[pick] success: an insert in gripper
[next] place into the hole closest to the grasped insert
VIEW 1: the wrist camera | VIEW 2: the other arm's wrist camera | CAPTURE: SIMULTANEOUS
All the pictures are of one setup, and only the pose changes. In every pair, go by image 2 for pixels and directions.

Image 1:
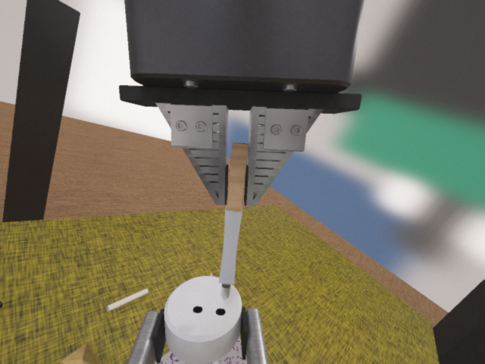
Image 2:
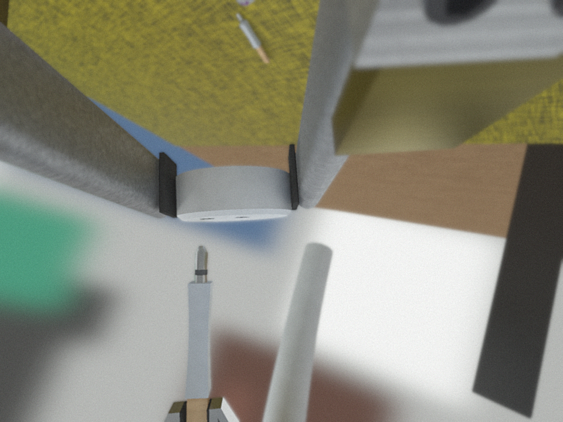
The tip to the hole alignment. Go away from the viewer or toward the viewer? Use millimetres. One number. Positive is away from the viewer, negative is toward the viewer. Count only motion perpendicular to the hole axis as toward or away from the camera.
1

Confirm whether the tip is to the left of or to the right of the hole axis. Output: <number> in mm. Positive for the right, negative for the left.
-2
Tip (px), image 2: [201, 245]
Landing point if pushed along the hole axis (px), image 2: [200, 219]
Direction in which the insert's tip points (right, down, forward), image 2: [0.00, -1.00, 0.08]
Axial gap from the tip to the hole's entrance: 10 mm

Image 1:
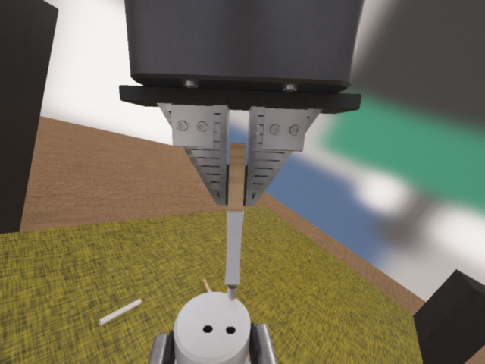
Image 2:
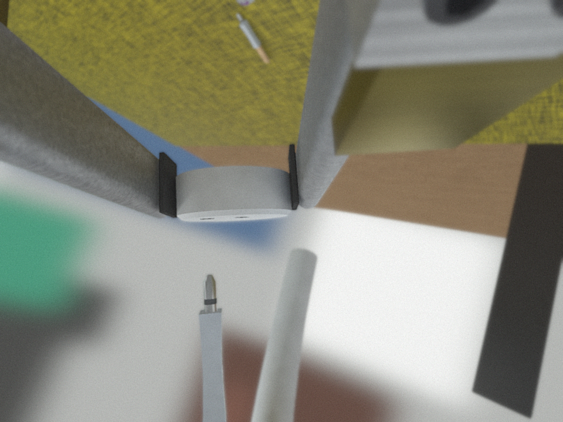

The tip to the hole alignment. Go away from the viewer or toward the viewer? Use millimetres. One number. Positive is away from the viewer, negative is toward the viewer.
0

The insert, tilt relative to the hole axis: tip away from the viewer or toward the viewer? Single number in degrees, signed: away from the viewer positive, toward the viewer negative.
0

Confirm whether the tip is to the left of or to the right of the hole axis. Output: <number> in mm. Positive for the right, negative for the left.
0
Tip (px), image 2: [209, 274]
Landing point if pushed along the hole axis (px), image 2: [207, 218]
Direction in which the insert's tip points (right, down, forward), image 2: [-0.06, -1.00, 0.07]
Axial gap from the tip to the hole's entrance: 22 mm

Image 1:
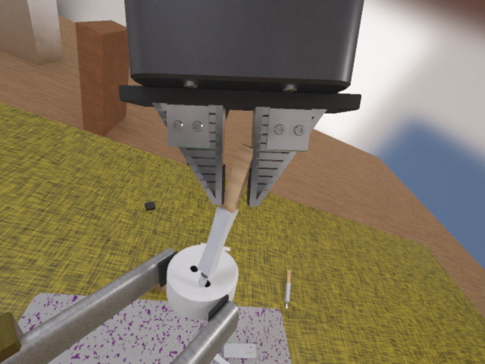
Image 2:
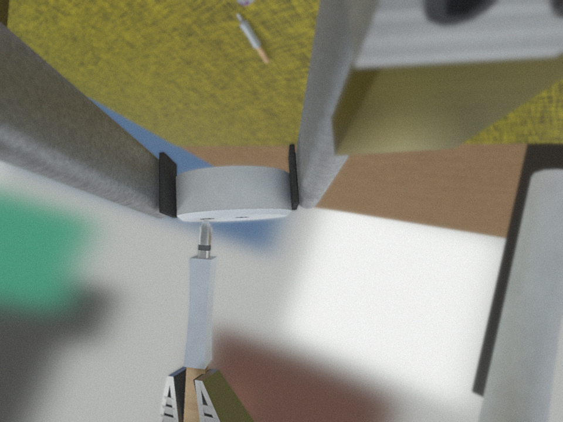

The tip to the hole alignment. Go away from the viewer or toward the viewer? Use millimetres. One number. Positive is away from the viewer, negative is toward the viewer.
4

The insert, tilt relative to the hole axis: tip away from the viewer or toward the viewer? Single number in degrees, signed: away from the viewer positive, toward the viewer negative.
-7

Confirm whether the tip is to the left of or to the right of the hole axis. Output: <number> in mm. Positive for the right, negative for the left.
-1
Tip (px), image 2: [205, 220]
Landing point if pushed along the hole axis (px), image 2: [205, 218]
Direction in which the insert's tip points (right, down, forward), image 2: [0.06, -1.00, -0.03]
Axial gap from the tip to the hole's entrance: 1 mm
